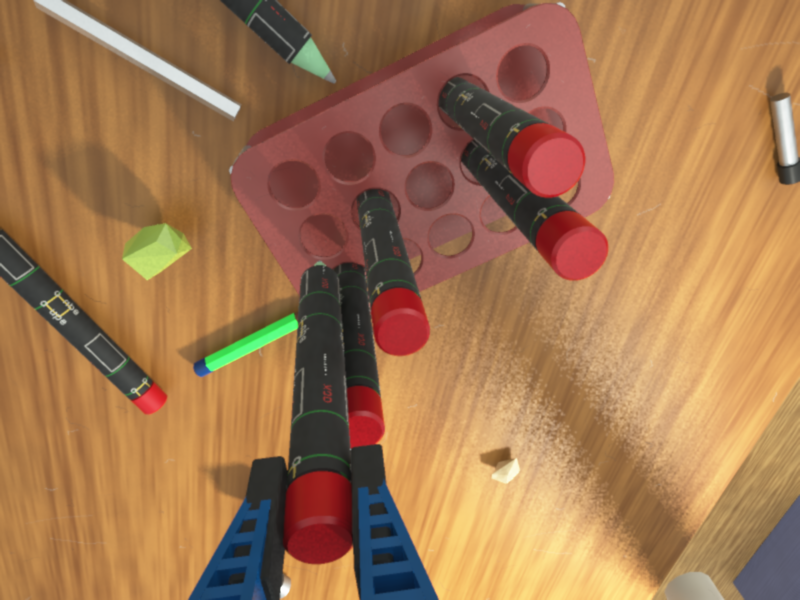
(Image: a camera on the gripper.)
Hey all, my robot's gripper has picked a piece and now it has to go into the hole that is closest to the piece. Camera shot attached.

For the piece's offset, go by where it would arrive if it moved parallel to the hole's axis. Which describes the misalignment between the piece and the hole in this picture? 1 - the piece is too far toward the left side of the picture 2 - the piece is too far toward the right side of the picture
1
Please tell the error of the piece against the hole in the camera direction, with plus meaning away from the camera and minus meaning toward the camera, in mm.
+8.5 mm
